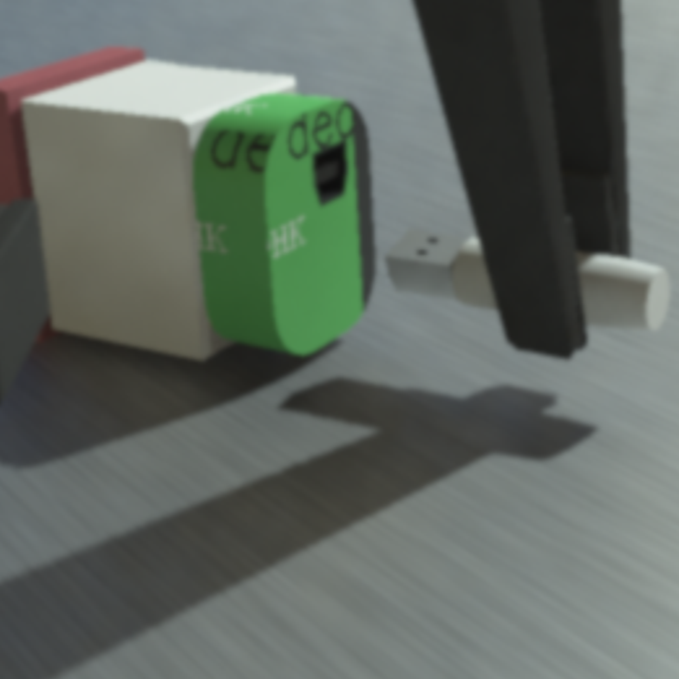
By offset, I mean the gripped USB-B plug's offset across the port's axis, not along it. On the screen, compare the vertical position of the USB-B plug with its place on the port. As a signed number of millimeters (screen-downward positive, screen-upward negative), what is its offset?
+12.2 mm
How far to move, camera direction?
5.5 mm toward the camera.
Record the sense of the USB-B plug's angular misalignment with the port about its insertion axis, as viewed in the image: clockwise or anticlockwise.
anticlockwise
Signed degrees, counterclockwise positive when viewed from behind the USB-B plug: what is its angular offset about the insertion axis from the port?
+14
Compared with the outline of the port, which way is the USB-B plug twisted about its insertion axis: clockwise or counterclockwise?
It's twisted counterclockwise.
